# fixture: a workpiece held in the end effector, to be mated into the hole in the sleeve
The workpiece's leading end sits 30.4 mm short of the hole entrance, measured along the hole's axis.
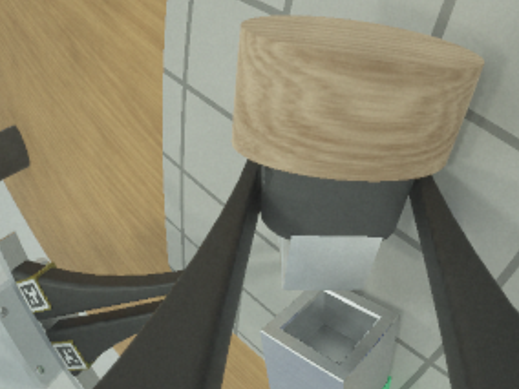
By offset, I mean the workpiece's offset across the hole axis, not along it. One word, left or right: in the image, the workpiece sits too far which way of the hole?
left
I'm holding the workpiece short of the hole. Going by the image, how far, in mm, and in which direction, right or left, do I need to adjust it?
4.5 mm, right
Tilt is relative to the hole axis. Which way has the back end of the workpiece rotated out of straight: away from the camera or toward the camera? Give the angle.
Toward the camera, 7°
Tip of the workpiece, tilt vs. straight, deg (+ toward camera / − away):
-7°
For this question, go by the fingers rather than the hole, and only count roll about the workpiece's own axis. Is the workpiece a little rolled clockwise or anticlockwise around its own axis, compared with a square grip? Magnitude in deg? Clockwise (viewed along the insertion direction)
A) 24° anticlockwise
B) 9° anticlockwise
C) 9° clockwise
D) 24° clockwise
B
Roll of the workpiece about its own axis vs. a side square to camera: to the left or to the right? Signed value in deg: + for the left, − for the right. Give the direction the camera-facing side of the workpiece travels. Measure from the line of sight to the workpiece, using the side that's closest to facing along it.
-17
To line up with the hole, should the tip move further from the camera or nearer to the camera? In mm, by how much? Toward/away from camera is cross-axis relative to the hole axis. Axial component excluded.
Nearer, 0.9 mm
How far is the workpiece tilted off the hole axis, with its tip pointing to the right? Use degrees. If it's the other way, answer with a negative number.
-9
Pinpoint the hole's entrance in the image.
(331, 323)
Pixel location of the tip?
(318, 261)
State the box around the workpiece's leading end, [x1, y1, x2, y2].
[279, 233, 360, 290]
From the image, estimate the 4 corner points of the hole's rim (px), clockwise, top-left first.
(282, 328), (324, 289), (378, 317), (339, 362)
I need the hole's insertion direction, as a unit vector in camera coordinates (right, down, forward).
[-0.02, 0.86, 0.51]
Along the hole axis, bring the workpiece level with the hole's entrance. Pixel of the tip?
(318, 321)
